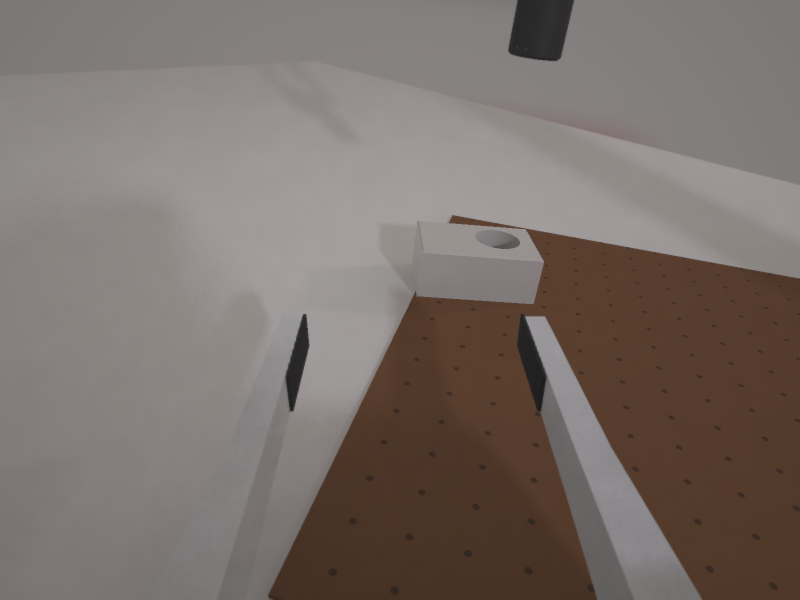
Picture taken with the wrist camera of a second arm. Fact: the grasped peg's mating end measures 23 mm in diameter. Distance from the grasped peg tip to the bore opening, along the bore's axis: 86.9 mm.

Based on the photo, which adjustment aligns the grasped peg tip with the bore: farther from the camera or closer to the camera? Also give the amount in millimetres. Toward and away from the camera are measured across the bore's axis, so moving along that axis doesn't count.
0 mm
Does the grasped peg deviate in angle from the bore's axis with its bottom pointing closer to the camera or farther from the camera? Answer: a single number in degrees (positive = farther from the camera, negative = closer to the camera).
-1
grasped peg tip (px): [533, 56]
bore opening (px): [497, 239]
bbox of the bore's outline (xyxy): [474, 230, 520, 248]
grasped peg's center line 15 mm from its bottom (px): [541, 18]
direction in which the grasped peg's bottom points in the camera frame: [-0.11, 0.87, 0.49]
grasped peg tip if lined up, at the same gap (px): [533, 56]
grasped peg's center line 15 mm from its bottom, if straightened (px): [541, 18]
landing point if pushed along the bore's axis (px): [497, 239]
